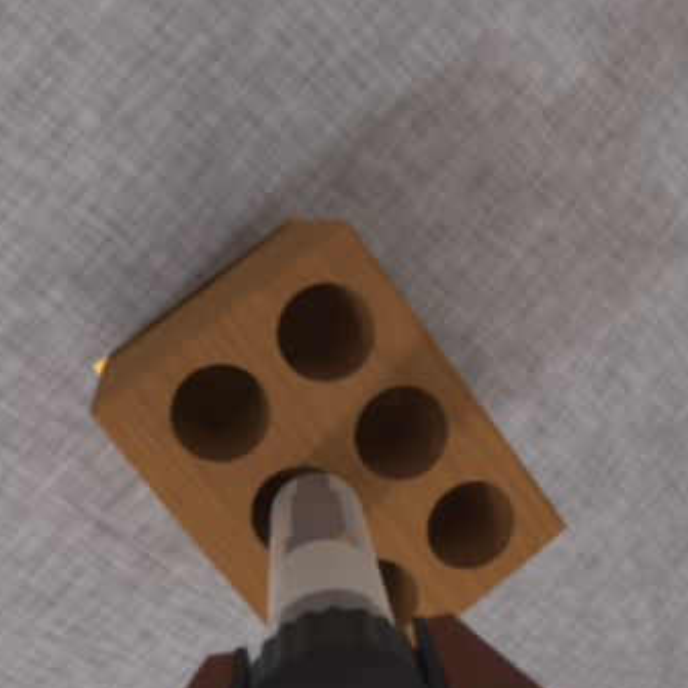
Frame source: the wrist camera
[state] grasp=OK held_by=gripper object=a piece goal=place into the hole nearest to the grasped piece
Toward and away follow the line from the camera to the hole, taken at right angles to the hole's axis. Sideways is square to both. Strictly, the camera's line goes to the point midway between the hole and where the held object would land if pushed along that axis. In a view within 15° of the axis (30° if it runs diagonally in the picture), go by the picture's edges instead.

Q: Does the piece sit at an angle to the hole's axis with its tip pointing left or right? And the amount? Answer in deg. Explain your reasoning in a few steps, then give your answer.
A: Tip at (316, 514)
50 mm back along its center line: (326, 599)
If it were straight, that would be at (367, 594)
The difference has a component of 37.1 px left
At about 5.69 px/mm, that's 37.1 / 5.69 = 6.5 mm
Its tail end leans asin(6.5 / 50) = 7° that way, so its tip points right
Answer: Right, 7°

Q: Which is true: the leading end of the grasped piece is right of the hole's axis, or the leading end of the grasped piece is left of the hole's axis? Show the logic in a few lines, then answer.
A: Tip at (316, 514), hole at (299, 512)
Gap along the axis ≈ 4.1 mm
Pushed straight in, it lands at (313, 509)
Its miss has a component of 13.7 px right
Scale that way ≈ 4.36 px/mm
Offset = 13.7 / 4.36 = 3.1 mm
Answer: Right

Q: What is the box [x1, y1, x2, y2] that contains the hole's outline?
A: [250, 465, 347, 558]

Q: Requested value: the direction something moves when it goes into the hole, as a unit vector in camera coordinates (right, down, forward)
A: [-0.14, 0.01, 0.99]

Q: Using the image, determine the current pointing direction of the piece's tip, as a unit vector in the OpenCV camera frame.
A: [0.00, 0.00, 1.00]
